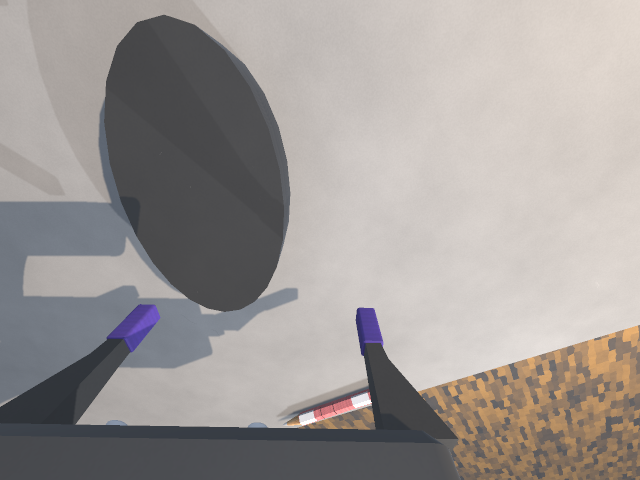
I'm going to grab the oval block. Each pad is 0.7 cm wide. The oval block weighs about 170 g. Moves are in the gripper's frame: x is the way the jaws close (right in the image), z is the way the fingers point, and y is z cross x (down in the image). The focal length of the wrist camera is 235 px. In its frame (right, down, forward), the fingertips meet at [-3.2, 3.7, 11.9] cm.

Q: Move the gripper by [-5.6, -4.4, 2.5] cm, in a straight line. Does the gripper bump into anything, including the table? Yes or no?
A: Yes
